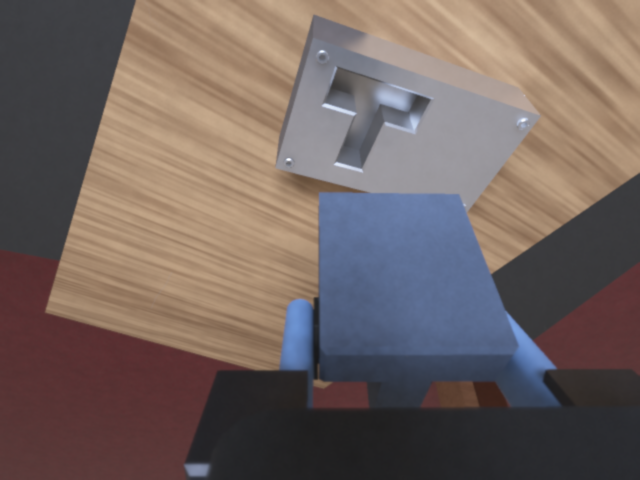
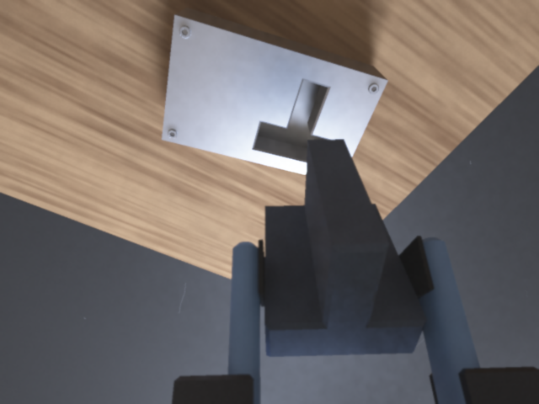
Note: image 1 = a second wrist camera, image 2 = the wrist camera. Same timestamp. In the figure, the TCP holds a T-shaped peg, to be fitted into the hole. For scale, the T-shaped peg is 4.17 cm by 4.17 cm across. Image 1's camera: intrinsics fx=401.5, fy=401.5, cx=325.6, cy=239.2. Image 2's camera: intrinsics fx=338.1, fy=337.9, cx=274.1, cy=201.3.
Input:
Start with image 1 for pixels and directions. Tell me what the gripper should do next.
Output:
Twist the T-shaped peg 17° clockwise, as seen from its rear end. Move the T-shaped peg 1.4 mm to the right and 2.0 mm toward the viewer. Then slide it straight in.
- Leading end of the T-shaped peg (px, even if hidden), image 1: (380, 239)
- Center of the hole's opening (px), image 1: (366, 129)
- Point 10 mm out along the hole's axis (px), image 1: (368, 141)
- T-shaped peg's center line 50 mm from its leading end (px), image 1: (402, 383)
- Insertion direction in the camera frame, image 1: [-0.02, -0.71, 0.70]
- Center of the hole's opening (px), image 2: (302, 123)
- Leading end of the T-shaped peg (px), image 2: (320, 189)
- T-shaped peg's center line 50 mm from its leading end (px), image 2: (347, 300)
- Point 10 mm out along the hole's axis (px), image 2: (304, 131)
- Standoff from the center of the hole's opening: 67.5 mm
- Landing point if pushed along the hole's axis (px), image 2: (304, 119)
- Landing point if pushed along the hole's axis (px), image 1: (363, 133)

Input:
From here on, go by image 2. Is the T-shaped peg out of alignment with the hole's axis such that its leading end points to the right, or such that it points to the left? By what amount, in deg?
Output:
0°
